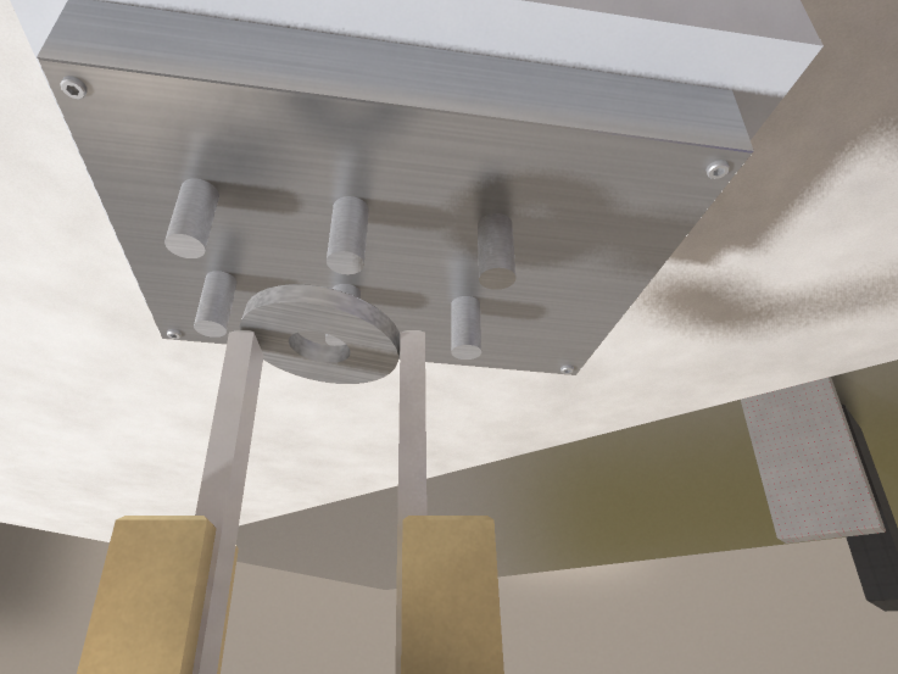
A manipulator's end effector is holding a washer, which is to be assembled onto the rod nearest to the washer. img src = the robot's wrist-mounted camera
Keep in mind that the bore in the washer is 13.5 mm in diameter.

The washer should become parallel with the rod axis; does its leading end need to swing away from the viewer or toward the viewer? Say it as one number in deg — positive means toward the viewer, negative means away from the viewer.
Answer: -1

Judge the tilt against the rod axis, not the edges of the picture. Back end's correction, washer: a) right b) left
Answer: a

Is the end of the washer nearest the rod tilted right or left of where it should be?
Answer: right

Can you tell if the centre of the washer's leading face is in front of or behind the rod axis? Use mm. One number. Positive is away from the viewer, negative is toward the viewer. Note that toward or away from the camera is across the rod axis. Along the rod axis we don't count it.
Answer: -2
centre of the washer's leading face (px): [323, 330]
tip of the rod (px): [345, 263]
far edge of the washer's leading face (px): [320, 364]
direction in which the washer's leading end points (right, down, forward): [0.14, -0.86, 0.50]
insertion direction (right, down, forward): [0.03, -0.86, 0.51]
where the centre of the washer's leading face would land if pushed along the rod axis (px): [333, 255]
